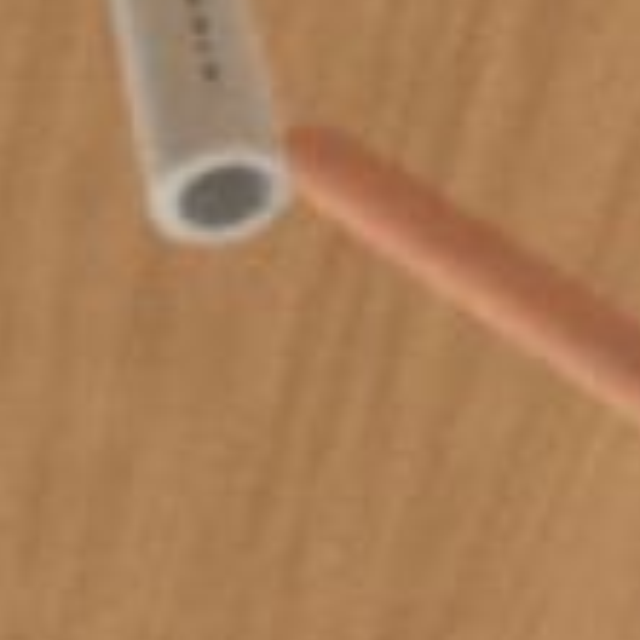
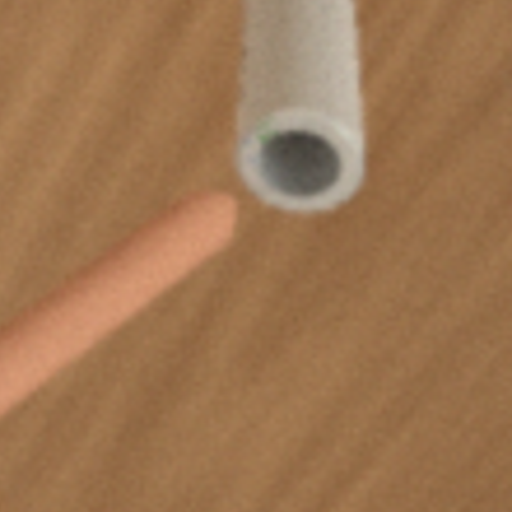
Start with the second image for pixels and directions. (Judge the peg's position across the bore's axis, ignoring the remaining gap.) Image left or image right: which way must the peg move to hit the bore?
Image right
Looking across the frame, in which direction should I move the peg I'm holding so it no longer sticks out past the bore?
To the right.
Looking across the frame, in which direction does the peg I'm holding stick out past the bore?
To the left.
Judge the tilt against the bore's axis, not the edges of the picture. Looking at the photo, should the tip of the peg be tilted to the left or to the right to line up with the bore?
To the left.
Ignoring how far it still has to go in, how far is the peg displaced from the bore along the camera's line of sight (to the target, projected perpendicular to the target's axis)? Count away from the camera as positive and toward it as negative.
+3.8 mm
